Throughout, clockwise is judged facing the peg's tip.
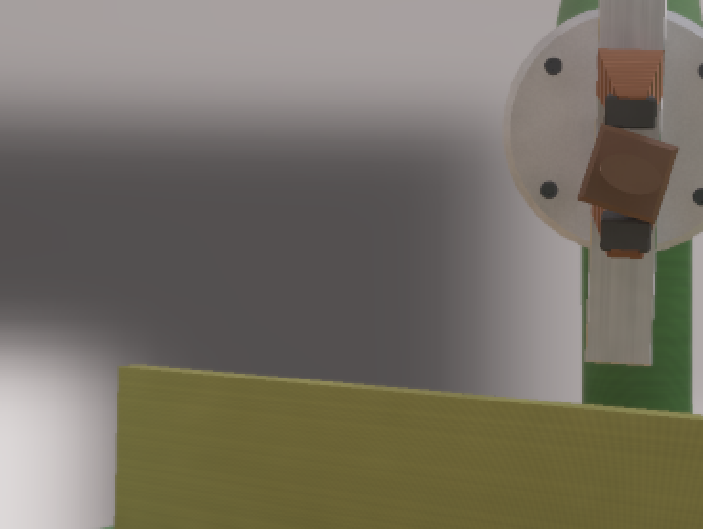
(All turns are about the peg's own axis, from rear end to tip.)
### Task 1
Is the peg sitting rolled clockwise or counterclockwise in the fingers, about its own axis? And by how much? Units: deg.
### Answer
Clockwise, 15.1 deg
